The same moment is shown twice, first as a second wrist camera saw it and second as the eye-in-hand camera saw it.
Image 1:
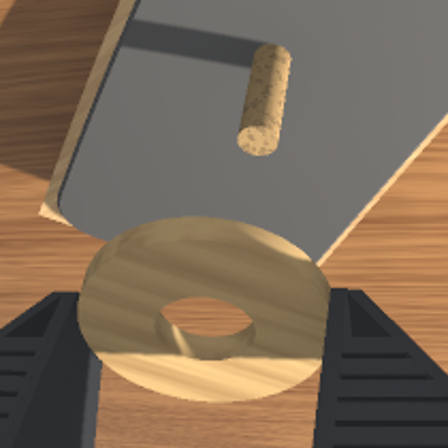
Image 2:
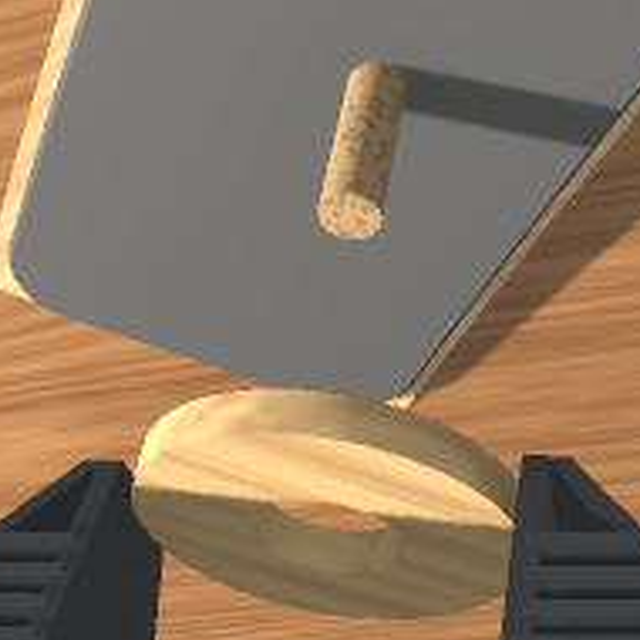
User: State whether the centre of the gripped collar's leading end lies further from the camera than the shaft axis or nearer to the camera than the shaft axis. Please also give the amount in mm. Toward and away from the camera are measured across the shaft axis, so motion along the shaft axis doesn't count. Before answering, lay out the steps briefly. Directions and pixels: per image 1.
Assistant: Image 1: leading end at (207, 306), shaft at (257, 141)
Image 2: leading end at (335, 494), shaft at (349, 216)
Let g be the gap along the axis, d the offset away from image 1's camera, and s the offset to the right in image 1
s ≈ -3.2 mm
In image 1 it looks 22.7 mm out along the axis: 0.71 g + 0.71 d + 0.01 s = 22.7
In image 2 it looks 23.5 mm out along the axis: 0.72 g - 0.69 d + 0.03 s = 23.5
Solving: g = 32.4 mm, d = -0.4 mm
=> 0.4 mm nearer

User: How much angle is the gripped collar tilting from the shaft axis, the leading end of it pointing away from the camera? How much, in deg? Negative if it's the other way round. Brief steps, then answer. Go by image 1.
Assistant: If it were straight, the gripped collar would be seen about 56° from end-on
It's seen about 51° from end-on
Its back end leans 56 - 51 = 5° nearer to the camera, so its leading end points further from the camera
=> 5

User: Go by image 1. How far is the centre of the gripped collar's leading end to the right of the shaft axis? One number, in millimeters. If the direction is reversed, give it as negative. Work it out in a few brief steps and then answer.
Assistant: Leading end at (207, 306), shaft at (257, 141)
Gap along the axis ≈ 32.5 mm
Pushed straight on, it lands at (238, 136)
Its miss has a component of 20.1 px to the left
Scale that way ≈ 6.31 px/mm
Offset = 20.1 / 6.31 = 3.2 mm
=> -3.2

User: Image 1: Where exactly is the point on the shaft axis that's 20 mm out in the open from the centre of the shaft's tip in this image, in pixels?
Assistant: (241, 238)

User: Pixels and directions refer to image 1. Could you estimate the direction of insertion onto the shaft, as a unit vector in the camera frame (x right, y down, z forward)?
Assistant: [0.02, -0.83, 0.56]

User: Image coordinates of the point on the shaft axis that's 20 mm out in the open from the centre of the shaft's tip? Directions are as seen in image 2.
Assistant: (319, 372)

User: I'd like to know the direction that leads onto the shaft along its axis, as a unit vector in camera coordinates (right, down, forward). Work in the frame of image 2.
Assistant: [0.02, -0.84, 0.54]

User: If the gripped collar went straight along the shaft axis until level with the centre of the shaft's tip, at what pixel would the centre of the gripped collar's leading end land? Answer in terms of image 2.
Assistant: (380, 224)
